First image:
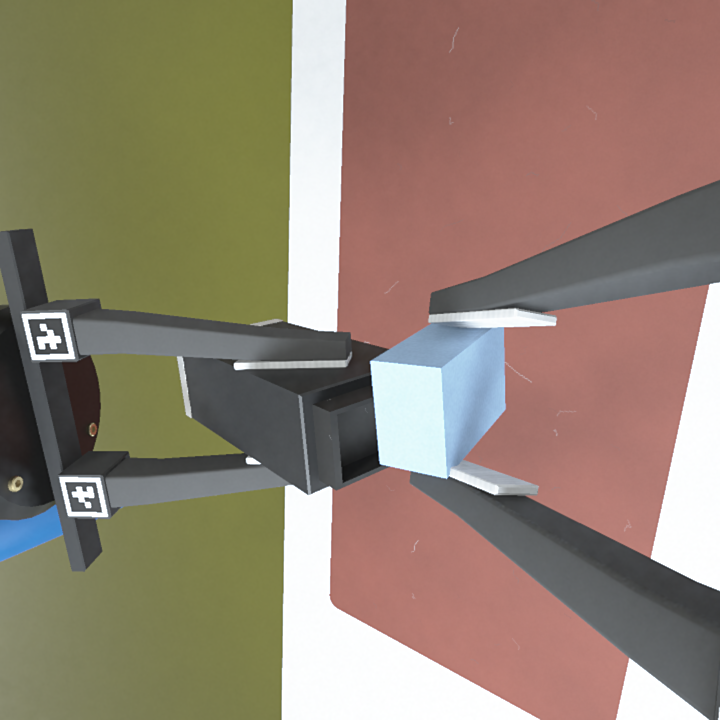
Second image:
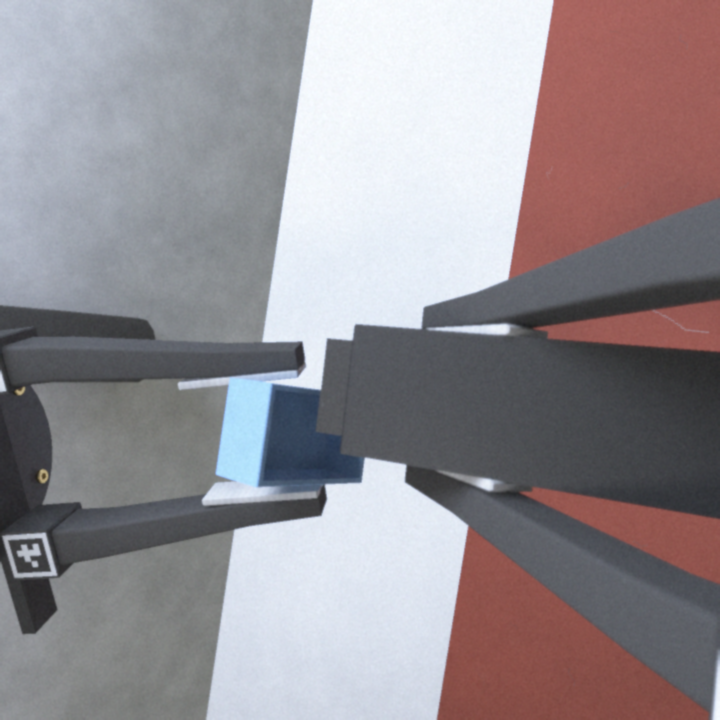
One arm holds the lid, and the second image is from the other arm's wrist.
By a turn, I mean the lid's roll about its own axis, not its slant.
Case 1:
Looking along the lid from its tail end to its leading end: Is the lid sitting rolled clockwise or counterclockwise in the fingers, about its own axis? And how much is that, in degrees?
counterclockwise, 22 degrees
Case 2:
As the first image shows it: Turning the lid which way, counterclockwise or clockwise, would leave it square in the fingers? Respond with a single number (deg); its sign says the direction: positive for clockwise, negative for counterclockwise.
22
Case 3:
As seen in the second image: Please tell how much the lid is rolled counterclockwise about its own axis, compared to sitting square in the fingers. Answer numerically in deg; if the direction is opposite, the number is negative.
-22
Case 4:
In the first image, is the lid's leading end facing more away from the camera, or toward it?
away
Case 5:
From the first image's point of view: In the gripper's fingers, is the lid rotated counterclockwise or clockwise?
counterclockwise
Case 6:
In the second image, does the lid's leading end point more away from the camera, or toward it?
toward
